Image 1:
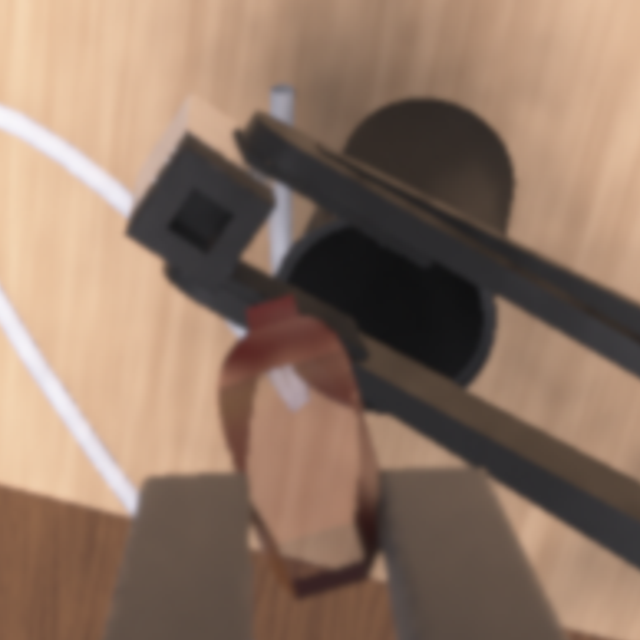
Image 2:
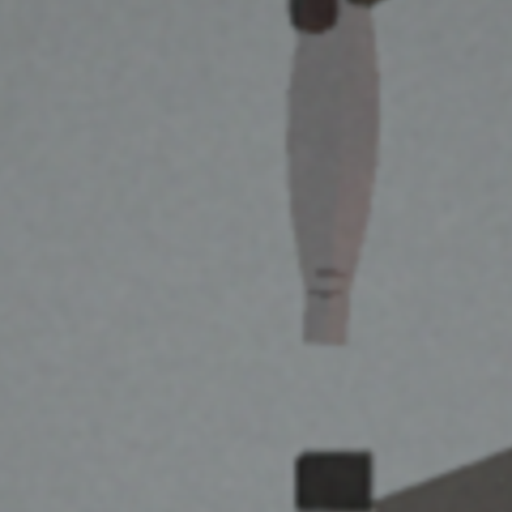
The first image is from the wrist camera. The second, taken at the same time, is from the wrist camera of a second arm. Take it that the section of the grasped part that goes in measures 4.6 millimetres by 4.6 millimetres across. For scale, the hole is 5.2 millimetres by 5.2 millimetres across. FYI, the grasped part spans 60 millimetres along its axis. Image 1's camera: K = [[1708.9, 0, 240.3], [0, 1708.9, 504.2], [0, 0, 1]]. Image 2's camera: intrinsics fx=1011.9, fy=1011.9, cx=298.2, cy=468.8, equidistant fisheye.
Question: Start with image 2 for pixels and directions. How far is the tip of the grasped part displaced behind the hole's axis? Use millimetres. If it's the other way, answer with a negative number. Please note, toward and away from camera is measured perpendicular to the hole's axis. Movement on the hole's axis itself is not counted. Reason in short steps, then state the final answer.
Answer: Image 2: tip at (325, 344), hole at (335, 453)
Image 1: tip at (276, 324), hole at (200, 221)
Let g be the gap along the axis, d the offset away from image 2's camera, and s the offset to the right in image 2
s ≈ -1.5 mm
In image 2 it looks 15.7 mm out along the axis: 1.0 g + 0.07 d = 15.7
In image 1 it looks 7.8 mm across the axis (right is positive): -0.89 d + 0.45 s = 7.8
Solving: g = 16.4 mm, d = -9.5 mm
=> -9.5
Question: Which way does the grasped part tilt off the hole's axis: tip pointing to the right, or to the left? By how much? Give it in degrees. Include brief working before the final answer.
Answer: Tip at (325, 344)
50 mm back along its center line: (336, 16)
If it were straight, that would be at (323, 16)
The difference has a component of 12.9 px to the right
At about 6.67 px/mm, that's 12.9 / 6.67 = 1.9 mm
Its tail end leans asin(1.9 / 50) = 2° that way, so its tip points to the left
=> 2° left
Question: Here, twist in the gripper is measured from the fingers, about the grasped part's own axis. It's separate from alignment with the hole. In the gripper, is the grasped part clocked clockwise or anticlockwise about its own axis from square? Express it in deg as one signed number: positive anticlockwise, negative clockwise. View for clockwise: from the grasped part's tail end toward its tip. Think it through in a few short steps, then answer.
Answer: Across its tip, its midline runs from (313, 344) to (337, 344)
Square in the fingers, that would run from (317, 344) to (333, 344)
So it's rolled about 16° anticlockwise
=> 16
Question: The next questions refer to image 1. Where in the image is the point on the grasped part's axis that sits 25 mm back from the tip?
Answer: (291, 400)
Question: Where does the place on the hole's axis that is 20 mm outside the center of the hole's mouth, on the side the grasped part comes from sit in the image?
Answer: (197, 270)
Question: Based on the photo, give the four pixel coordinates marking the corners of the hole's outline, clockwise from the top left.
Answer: (193, 186), (235, 215), (207, 256), (165, 228)
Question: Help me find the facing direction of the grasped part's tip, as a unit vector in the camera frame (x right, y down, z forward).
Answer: [-0.03, -0.35, 0.94]
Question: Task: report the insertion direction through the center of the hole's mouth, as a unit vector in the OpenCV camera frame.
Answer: [-0.01, -0.38, 0.93]
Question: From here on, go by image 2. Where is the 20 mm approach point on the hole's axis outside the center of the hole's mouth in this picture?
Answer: (335, 323)
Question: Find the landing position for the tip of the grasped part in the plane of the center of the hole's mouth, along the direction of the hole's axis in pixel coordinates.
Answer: (325, 457)
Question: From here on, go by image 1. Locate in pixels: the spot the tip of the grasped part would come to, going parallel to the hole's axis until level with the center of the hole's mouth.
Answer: (271, 280)
